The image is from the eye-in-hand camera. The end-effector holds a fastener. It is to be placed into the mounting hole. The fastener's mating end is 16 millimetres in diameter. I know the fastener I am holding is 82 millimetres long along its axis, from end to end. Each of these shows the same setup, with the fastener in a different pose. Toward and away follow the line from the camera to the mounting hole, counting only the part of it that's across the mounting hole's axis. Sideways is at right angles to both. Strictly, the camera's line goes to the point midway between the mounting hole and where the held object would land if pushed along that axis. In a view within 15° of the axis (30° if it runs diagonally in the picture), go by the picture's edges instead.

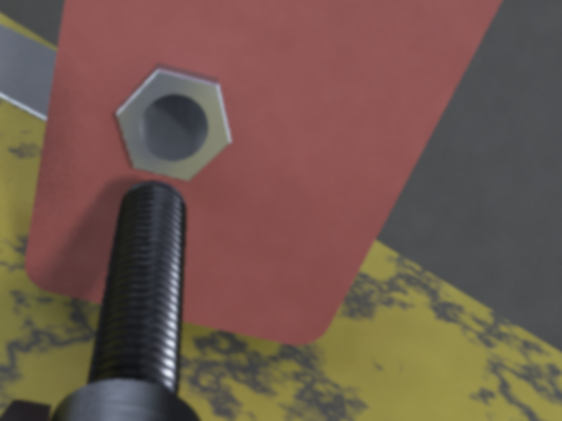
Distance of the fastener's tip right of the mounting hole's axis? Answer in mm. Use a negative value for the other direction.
-4
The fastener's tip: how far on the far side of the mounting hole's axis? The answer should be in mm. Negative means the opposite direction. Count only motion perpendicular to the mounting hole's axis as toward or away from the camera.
11
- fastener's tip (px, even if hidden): (153, 209)
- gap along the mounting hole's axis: 19 mm

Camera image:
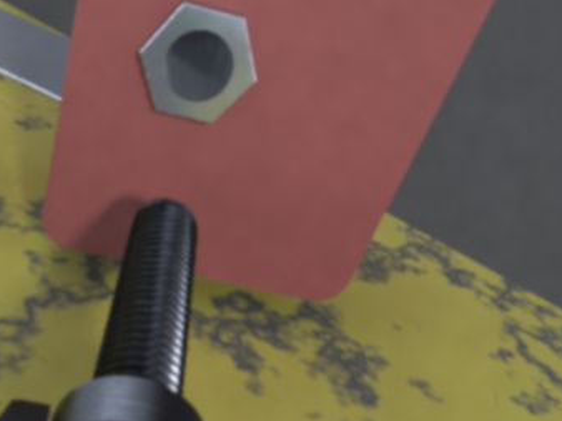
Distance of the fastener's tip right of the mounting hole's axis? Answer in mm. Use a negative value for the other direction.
-10
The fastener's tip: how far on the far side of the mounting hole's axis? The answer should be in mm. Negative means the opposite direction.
28
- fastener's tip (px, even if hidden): (165, 227)
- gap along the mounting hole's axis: 26 mm

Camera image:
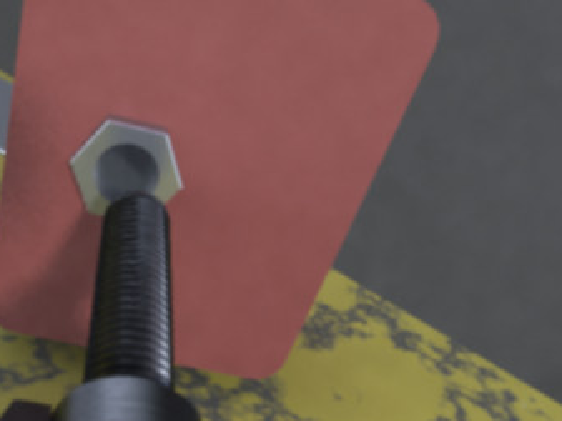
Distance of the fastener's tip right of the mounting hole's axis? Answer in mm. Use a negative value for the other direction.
3
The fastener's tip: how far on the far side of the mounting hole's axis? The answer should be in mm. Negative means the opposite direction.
3
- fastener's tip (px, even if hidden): (136, 220)
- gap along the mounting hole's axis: 17 mm

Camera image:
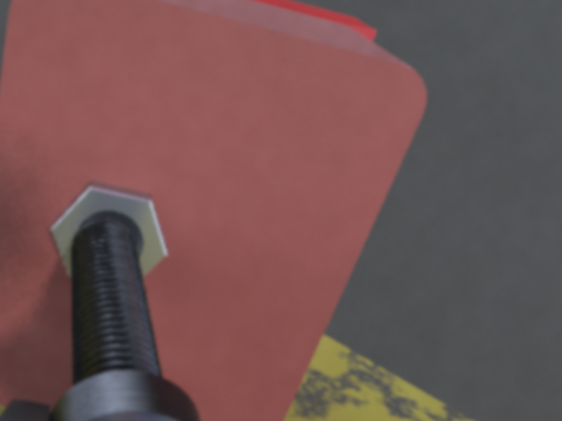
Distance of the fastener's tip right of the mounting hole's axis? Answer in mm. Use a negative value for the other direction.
-1
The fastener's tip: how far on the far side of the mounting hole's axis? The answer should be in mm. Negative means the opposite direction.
1
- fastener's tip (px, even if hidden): (103, 248)
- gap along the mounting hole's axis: 1 mm

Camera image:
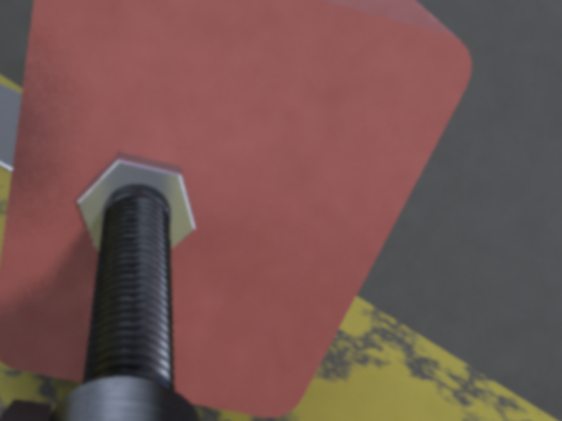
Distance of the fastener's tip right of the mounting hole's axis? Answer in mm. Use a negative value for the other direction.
0
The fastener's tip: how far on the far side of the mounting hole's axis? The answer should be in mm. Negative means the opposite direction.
0
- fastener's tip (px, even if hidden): (136, 220)
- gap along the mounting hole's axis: 2 mm

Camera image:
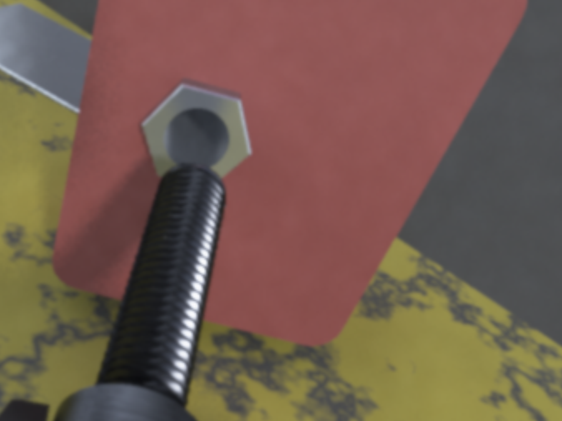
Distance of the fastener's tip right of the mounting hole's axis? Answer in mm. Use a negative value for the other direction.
0
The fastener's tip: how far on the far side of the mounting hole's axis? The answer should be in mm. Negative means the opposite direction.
0
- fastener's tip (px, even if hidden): (192, 192)
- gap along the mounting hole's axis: 27 mm

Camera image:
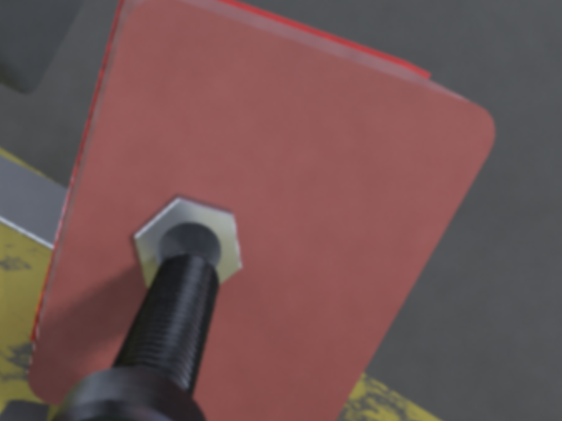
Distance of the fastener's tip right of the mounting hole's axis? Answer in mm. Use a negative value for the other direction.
-2
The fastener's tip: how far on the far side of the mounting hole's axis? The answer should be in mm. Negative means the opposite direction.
3
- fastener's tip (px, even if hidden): (187, 280)
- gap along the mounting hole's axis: 9 mm

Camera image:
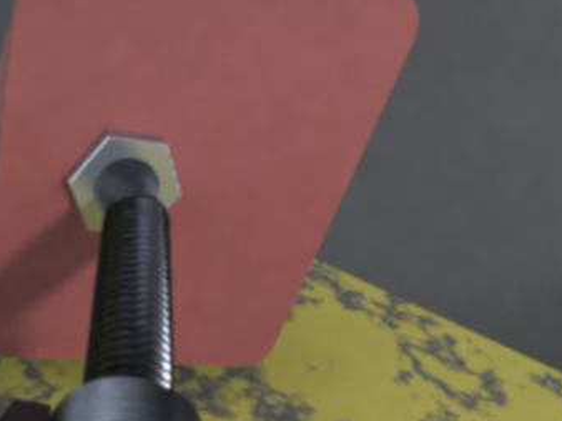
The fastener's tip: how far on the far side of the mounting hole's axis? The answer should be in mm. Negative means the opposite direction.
2
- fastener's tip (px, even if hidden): (136, 220)
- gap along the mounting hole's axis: 10 mm
